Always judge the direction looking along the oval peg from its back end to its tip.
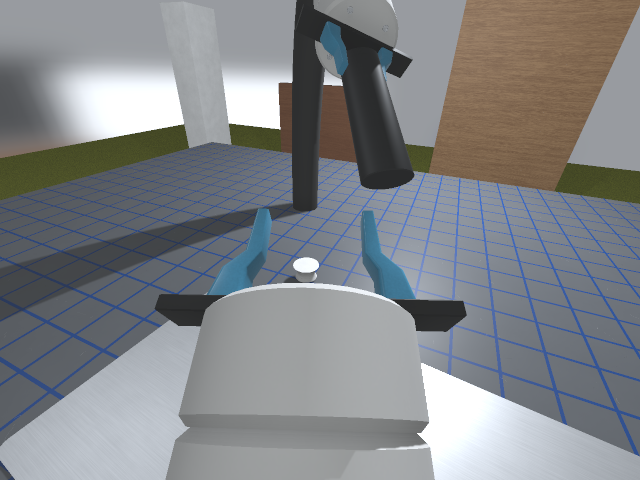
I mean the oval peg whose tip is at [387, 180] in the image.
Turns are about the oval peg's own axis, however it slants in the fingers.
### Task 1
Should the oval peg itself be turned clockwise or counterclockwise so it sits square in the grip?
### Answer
counterclockwise

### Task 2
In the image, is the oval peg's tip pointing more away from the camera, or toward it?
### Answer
toward

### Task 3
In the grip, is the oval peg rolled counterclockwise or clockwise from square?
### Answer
clockwise
